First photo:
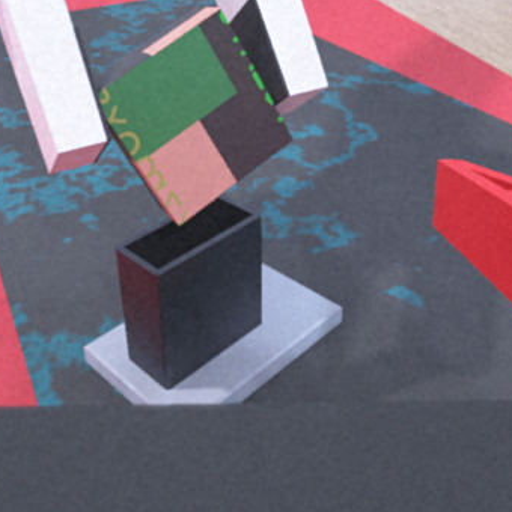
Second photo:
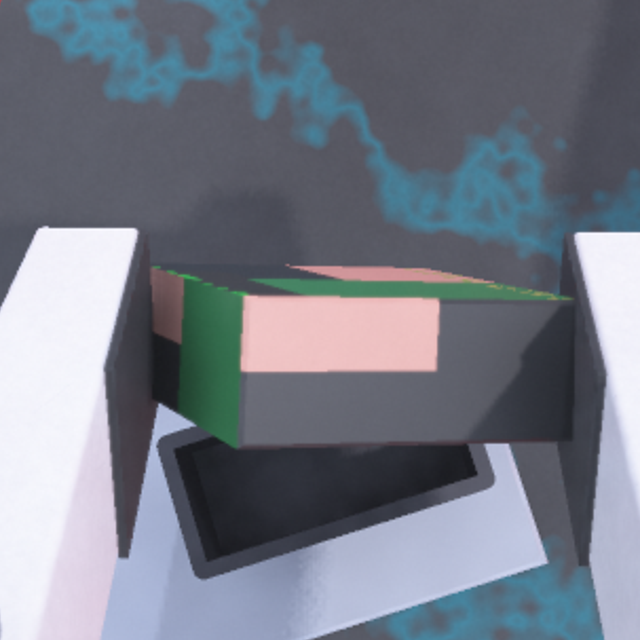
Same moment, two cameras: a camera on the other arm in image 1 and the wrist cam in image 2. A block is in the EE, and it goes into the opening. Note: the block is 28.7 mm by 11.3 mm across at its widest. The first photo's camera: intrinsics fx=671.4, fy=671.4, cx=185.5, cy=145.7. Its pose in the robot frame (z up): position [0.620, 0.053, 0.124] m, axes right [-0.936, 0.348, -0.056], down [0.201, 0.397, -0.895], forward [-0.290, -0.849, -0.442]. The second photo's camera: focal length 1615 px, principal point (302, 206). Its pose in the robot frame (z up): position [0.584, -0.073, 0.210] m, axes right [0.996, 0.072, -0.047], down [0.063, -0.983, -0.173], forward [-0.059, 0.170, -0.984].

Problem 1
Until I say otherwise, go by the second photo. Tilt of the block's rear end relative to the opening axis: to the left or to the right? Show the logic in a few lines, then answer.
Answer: Leading end at (280, 324)
30 mm back along its center line: (414, 370)
If it were straight, that would be at (256, 285)
The difference has a component of 156.4 px to the right
At about 13.07 px/mm, that's 156.4 / 13.07 = 12.0 mm
Its rear end leans asin(12.0 / 30) = 24° that way, so its leading end points to the left
So: Right

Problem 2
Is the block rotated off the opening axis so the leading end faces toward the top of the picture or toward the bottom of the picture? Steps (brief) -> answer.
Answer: Leading end at (280, 324)
30 mm back along its center line: (414, 370)
If it were straight, that would be at (256, 285)
The difference has a component of 82.1 px toward the bottom of the picture
At about 13.05 px/mm, that's 82.1 / 13.05 = 6.3 mm
Its rear end leans asin(6.3 / 30) = 12° that way, so its leading end points toward the top of the picture
So: Up

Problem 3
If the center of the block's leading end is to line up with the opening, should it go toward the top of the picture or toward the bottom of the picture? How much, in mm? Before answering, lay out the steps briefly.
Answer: Leading end at (280, 324), opening at (324, 462)
Gap along the axis ≈ 19.3 mm
Pushed straight in, it lands at (291, 343)
Its miss has a component of 118.9 px toward the top of the picture
Scale that way ≈ 9.55 px/mm
Offset = 118.9 / 9.55 = 12.5 mm
So: Down, 12.5 mm

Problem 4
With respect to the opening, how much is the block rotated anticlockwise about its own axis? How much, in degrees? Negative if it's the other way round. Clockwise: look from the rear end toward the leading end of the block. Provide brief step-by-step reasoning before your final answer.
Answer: Across its leading end, its midline runs from (277, 384) to (283, 265)
Matched to the opening, that would run from (295, 381) to (265, 267)
So it's rolled about 18° clockwise
So: -18

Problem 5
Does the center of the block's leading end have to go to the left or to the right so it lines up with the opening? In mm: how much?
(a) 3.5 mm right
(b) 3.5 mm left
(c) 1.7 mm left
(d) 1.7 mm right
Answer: a

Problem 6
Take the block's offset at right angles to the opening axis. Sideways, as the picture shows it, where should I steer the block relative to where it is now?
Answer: Further right
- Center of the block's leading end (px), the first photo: (226, 175)
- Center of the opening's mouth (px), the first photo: (190, 230)
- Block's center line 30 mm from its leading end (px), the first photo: (150, 52)
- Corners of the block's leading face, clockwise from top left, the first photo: (161, 209), (268, 130), (294, 140), (179, 226)
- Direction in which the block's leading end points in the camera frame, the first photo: [0.50, 0.79, 0.36]
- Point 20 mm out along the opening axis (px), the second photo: (317, 458)
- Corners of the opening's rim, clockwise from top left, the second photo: (173, 448), (441, 363), (478, 475), (206, 562)
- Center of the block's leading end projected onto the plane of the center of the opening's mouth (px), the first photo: (229, 253)

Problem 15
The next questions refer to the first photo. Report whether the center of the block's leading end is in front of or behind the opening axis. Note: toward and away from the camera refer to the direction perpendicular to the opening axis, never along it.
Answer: In front

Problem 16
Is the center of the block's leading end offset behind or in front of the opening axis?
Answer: In front

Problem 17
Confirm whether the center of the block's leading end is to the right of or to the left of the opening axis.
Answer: Right
